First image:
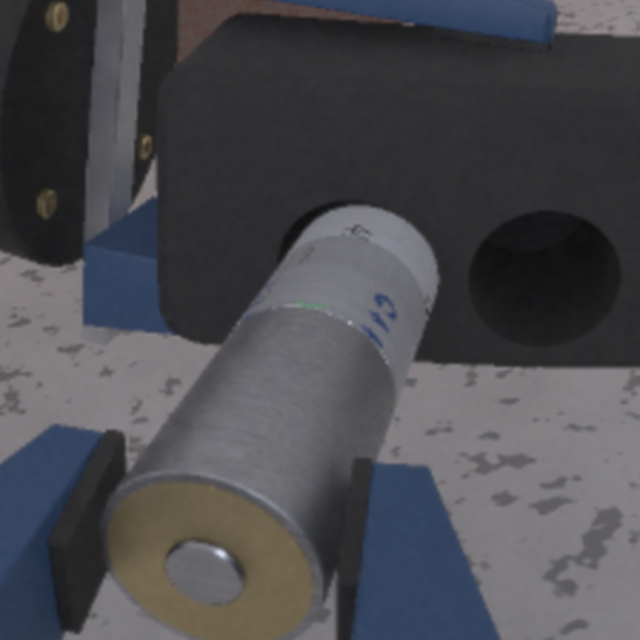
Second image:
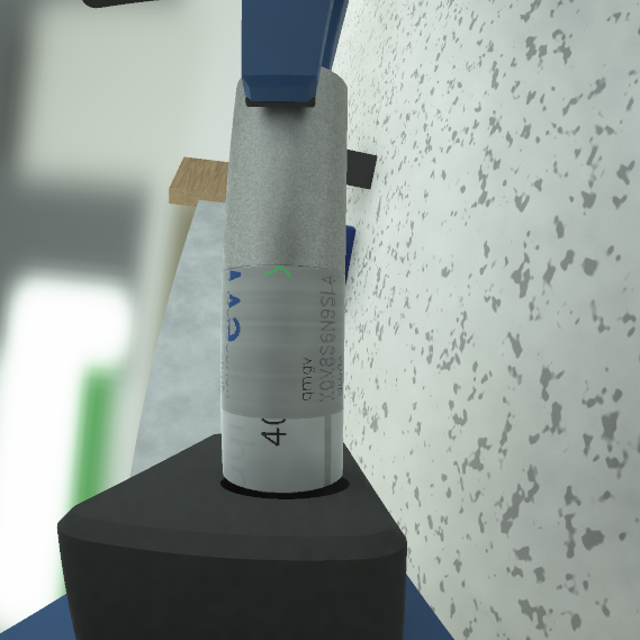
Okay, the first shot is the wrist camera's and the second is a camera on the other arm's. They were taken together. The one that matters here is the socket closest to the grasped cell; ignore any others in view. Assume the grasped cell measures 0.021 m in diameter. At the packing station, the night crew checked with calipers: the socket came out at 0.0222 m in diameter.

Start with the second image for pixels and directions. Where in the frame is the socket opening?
(284, 482)
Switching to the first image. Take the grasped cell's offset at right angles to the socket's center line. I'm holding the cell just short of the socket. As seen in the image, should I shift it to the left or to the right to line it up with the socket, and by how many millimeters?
To the left, 1.7 mm
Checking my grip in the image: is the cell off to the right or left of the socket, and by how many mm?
Right, 1.7 mm
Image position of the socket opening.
(353, 270)
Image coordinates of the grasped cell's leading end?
(365, 272)
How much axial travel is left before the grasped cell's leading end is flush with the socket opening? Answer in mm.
1.4 mm
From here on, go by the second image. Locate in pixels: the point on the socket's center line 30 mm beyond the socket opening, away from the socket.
(285, 309)
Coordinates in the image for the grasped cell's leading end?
(282, 472)
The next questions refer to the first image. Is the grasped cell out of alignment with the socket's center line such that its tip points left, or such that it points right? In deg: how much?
7° right
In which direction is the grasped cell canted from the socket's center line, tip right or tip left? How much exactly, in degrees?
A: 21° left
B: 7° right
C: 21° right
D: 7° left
B
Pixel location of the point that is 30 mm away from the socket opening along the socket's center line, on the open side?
(333, 368)
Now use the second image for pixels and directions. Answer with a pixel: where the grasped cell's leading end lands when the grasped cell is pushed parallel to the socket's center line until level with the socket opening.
(282, 480)
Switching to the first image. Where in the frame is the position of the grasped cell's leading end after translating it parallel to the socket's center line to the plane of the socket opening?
(366, 268)
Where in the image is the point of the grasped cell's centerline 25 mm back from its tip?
(324, 350)
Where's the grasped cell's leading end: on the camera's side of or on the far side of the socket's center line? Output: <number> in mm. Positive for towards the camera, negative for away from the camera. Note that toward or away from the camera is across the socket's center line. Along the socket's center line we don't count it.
0.7
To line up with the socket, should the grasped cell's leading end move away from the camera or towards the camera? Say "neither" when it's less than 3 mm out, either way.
neither
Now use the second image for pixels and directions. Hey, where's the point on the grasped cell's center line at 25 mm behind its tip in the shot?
(282, 330)
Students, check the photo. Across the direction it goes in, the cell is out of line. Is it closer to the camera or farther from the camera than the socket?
Farther
